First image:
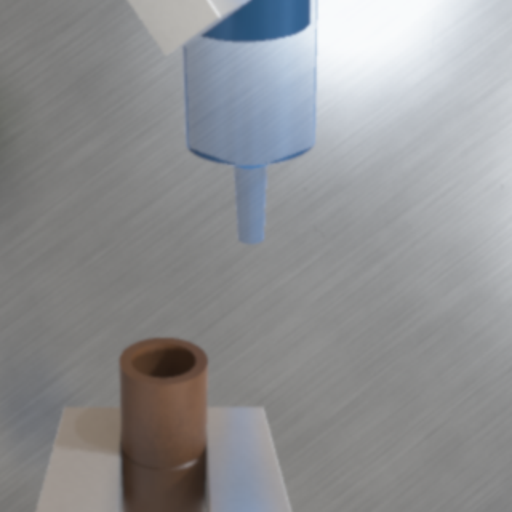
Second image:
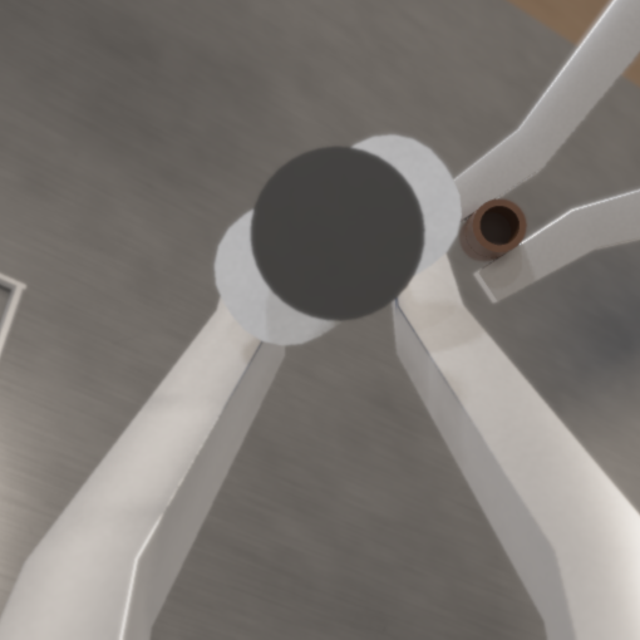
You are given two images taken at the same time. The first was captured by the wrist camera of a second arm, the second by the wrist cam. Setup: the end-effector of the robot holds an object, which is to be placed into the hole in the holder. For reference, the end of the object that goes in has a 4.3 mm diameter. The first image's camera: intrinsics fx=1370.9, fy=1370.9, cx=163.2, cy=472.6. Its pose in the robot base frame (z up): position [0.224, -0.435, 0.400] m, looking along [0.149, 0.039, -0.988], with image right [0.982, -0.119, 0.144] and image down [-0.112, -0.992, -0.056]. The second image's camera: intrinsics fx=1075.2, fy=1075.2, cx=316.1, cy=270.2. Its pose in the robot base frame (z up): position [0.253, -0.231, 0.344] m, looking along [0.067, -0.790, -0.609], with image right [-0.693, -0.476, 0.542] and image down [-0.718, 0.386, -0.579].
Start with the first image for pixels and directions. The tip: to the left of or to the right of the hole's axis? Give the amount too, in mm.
10.6 mm right

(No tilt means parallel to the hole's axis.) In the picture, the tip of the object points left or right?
right

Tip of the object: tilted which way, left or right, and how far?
2.5° to the right

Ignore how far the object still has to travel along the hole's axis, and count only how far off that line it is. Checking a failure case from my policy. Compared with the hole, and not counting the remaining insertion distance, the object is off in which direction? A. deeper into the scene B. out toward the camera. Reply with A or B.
A

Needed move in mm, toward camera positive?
30.0 mm

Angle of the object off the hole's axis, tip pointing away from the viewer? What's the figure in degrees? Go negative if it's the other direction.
-1.5

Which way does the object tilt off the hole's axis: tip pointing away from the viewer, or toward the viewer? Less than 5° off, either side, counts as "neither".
neither
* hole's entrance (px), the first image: (163, 360)
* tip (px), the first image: (250, 238)
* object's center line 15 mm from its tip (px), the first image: (250, 131)
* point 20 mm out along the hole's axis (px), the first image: (163, 203)
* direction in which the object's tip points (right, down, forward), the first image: [0.04, 0.82, 0.58]
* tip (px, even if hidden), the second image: (338, 257)
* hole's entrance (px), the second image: (499, 225)
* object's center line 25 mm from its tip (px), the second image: (338, 253)
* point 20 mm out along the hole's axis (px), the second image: (516, 212)
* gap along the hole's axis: 0.7 mm
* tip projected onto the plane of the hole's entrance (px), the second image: (338, 258)
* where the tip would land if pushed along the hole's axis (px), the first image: (250, 243)
